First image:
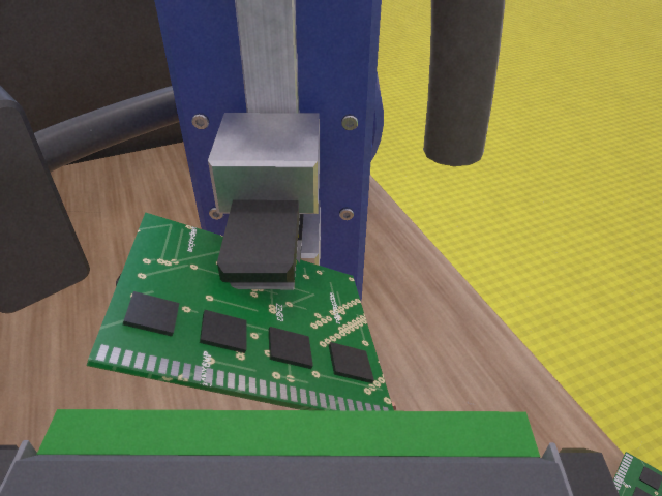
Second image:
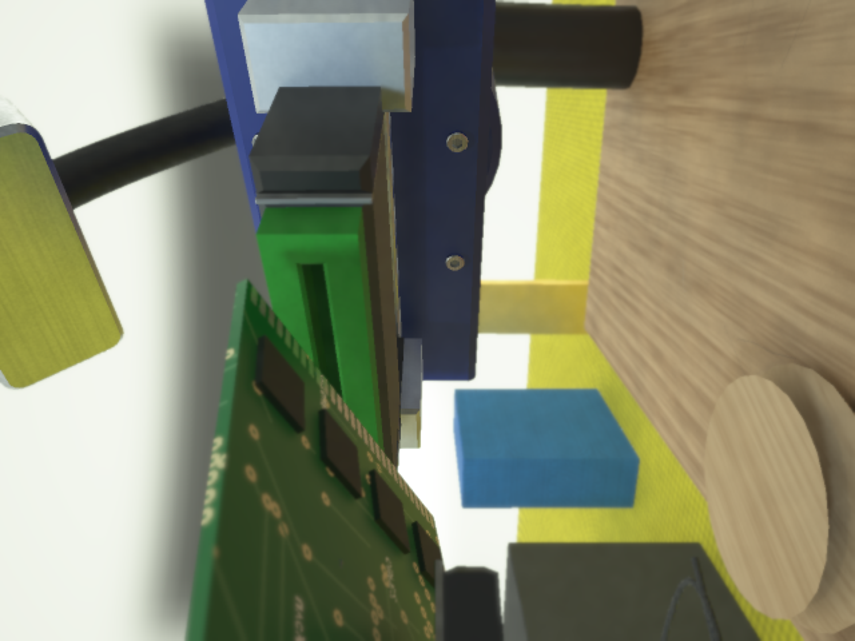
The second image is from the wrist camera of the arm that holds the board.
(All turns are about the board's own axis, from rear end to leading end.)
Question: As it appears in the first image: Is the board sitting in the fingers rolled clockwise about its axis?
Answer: yes
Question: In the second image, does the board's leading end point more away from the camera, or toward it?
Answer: away
